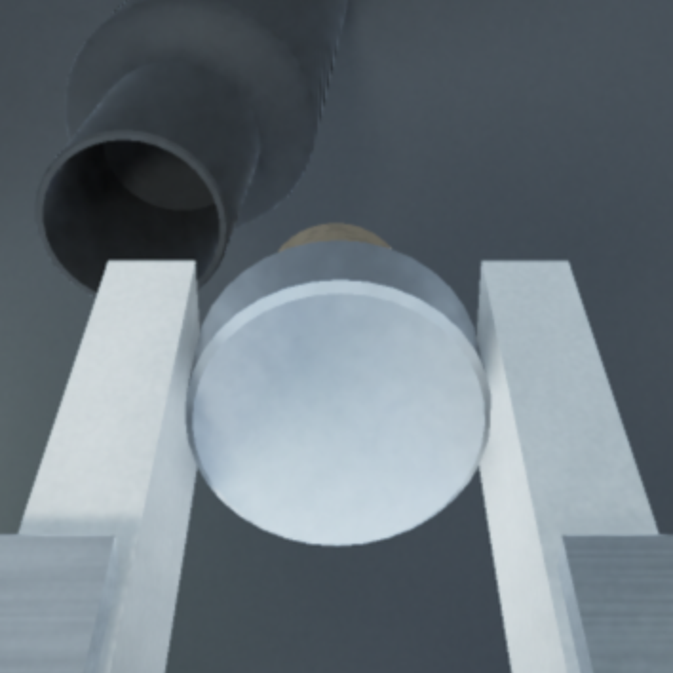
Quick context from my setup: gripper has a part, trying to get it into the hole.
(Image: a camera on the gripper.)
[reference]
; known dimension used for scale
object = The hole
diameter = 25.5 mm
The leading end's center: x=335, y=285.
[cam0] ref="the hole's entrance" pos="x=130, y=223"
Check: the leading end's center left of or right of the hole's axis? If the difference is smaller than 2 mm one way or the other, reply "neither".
Right

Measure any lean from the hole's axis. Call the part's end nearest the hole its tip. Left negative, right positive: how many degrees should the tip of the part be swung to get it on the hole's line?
4°

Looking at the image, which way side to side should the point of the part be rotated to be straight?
Right

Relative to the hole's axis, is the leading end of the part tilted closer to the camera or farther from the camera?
Farther

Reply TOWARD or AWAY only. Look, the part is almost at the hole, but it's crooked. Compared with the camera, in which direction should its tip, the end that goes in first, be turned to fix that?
TOWARD

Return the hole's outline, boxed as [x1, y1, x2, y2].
[42, 139, 219, 302]

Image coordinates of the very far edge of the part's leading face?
x=314, y=343

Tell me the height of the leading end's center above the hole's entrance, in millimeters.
2

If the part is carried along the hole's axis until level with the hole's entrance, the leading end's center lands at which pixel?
x=336, y=279

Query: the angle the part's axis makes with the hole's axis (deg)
5
